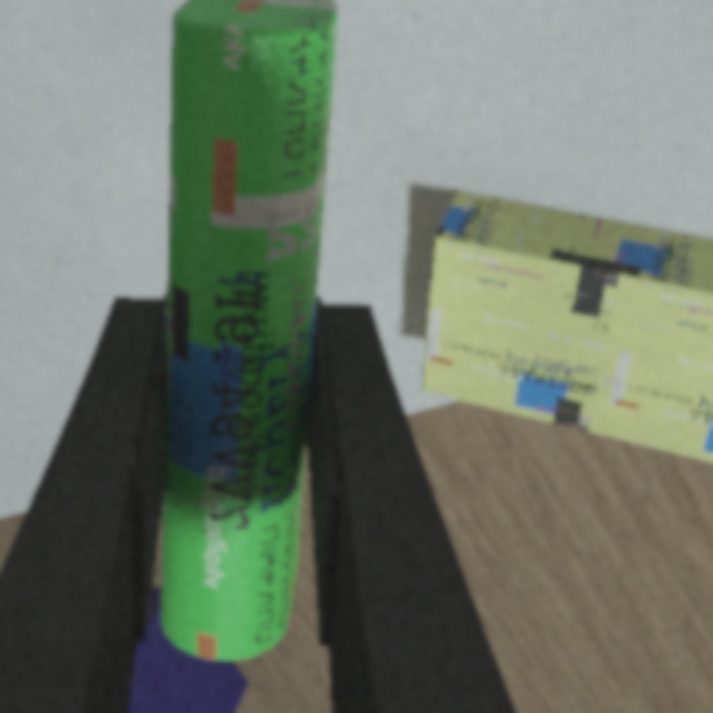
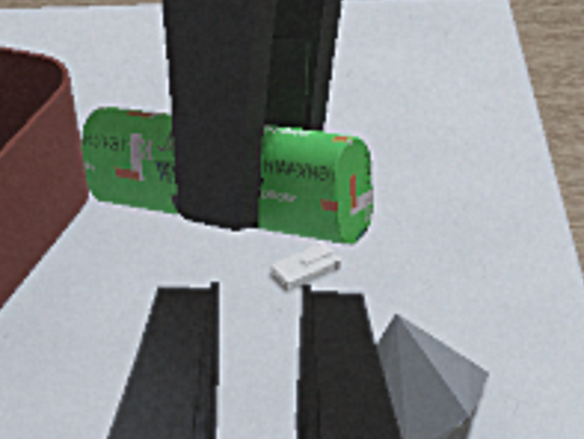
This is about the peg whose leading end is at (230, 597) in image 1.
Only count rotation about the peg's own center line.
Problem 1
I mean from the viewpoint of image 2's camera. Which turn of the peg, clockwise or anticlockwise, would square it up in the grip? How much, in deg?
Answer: 8.4 degrees clockwise
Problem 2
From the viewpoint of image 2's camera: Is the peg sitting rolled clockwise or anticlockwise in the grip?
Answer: anticlockwise
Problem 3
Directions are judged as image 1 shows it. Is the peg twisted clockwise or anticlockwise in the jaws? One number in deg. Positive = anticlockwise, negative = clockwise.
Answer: -8.4
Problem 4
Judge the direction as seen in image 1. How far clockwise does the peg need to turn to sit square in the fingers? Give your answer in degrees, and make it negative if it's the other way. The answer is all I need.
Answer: -8.4
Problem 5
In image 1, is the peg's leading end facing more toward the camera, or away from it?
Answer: away
